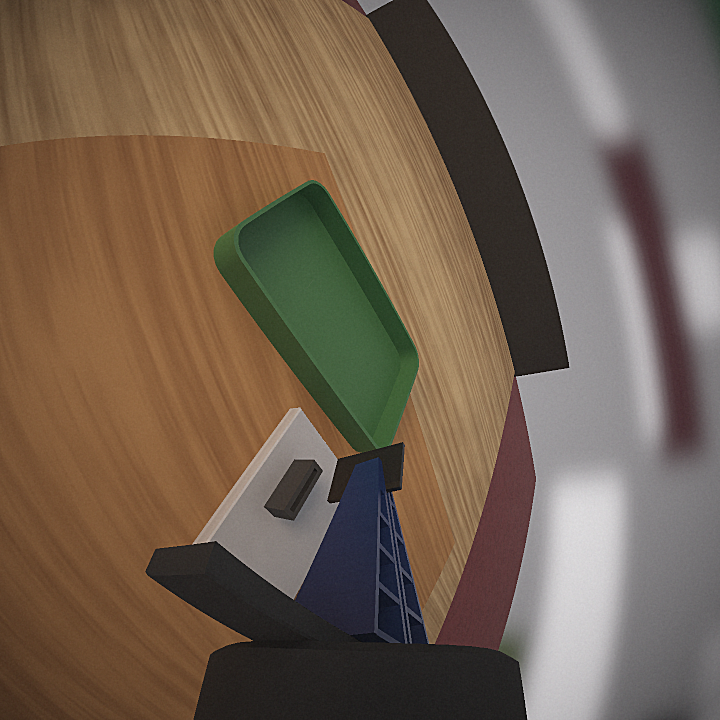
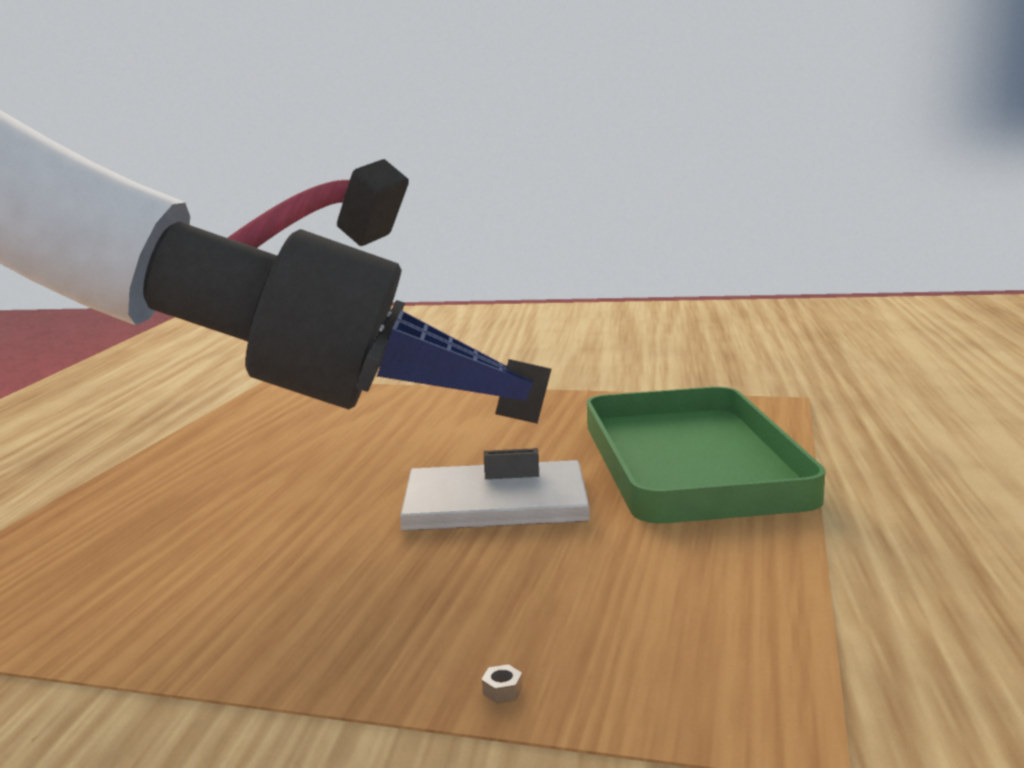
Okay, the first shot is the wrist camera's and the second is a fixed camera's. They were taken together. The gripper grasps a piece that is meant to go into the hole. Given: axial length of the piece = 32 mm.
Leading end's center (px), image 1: [333, 480]
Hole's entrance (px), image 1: [304, 489]
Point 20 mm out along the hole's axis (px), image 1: [337, 492]
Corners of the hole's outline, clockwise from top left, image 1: [314, 467], [317, 471], [293, 512], [289, 509]
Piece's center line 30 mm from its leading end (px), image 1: [398, 465]
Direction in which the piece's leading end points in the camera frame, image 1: [-0.87, 0.32, 0.37]
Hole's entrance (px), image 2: [510, 452]
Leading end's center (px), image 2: [516, 418]
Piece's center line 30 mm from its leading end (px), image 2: [529, 367]
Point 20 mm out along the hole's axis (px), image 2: [509, 417]
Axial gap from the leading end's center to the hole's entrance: 18 mm
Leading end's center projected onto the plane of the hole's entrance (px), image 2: [517, 449]
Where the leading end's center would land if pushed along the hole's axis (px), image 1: [304, 478]
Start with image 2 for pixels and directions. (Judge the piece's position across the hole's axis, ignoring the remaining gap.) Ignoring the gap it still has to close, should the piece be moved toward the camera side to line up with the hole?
Yes
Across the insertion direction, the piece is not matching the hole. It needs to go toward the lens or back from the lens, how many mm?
Toward the lens, 4 mm.
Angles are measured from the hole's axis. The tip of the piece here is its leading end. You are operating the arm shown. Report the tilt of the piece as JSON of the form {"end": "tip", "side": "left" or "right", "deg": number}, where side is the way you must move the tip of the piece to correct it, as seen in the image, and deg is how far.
{"end": "tip", "side": "right", "deg": 16}
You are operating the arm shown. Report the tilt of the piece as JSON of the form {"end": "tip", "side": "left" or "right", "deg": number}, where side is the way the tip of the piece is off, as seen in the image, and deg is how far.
{"end": "tip", "side": "left", "deg": 16}
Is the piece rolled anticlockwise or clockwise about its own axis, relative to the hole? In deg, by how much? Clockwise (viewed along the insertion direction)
0°
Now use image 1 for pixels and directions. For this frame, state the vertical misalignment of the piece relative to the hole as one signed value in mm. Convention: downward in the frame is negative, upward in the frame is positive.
+5 mm
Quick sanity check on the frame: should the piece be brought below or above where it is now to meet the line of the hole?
Below
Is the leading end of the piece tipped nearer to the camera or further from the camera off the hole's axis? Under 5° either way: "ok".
Nearer
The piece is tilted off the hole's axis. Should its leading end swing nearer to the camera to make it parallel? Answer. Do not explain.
No
